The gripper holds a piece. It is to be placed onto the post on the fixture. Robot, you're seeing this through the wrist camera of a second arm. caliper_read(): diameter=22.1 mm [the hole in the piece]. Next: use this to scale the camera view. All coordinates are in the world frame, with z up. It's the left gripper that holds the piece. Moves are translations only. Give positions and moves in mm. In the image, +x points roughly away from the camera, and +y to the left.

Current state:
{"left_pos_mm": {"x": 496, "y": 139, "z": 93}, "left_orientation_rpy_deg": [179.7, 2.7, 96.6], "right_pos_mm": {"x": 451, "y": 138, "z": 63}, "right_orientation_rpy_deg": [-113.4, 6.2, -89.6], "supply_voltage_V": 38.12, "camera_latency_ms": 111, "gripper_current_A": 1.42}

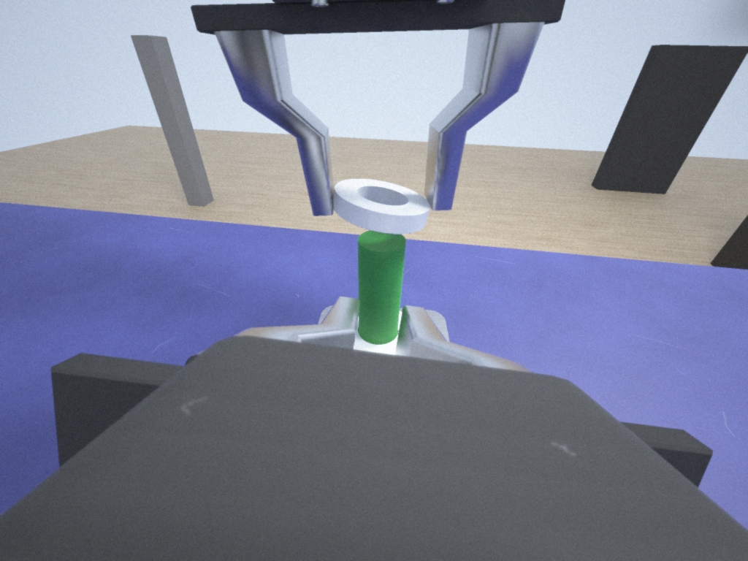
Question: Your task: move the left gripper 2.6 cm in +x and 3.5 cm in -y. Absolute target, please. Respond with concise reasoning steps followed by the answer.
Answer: Now at {"x": 496, "y": 139, "z": 93}
Move by {"x": 26, "y": -35, "z": 0}
x: 496 + 26 = 522
y: 139 - 35 = 104
z: 93 + 0 = 93
Answer: {"x": 522, "y": 104, "z": 93}
